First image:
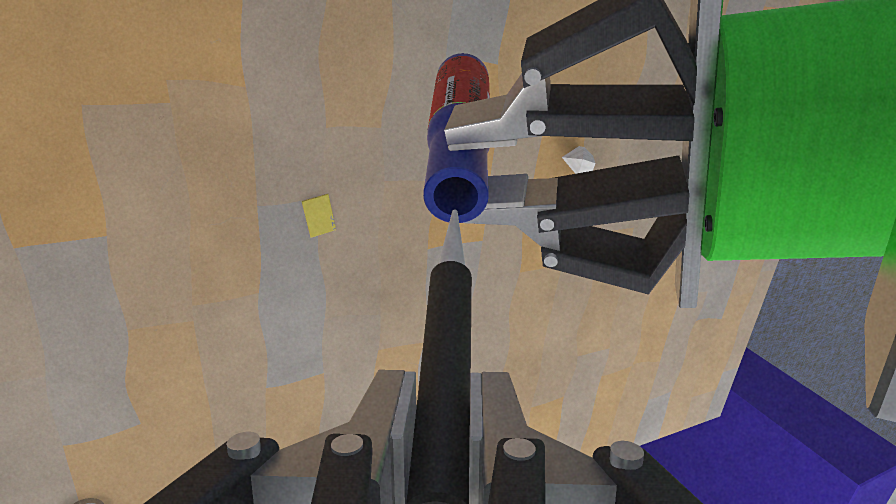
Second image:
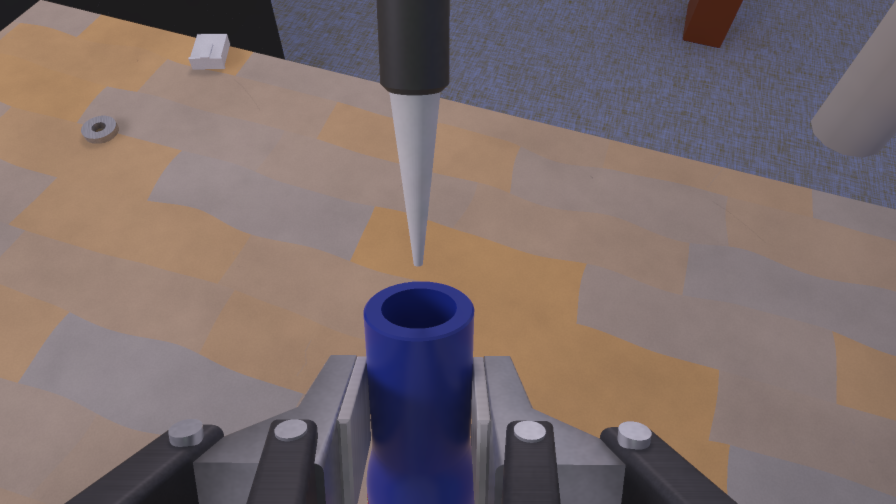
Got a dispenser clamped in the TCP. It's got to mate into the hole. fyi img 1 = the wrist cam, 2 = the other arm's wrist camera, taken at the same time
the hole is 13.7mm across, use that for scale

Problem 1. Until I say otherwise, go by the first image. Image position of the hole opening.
(455, 196)
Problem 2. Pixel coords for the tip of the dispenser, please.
(454, 211)
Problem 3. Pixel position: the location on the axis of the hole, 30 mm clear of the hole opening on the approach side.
(452, 254)
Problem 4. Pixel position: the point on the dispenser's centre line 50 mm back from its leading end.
(447, 330)
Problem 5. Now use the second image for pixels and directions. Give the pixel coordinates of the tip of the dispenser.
(418, 264)
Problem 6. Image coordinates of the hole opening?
(419, 307)
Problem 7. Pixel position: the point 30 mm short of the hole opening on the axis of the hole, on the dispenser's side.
(416, 145)
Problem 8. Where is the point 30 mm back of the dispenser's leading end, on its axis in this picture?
(414, 89)
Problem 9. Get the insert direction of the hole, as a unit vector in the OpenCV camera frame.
[-0.01, 0.90, 0.44]
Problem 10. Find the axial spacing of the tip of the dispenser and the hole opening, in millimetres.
8.8 mm
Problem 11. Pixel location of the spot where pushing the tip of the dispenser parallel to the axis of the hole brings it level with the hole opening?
(419, 307)
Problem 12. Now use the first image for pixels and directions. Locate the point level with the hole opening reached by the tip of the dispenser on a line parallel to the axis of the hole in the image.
(455, 196)
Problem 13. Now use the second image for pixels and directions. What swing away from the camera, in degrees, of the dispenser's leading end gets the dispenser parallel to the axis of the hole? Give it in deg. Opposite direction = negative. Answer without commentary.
0
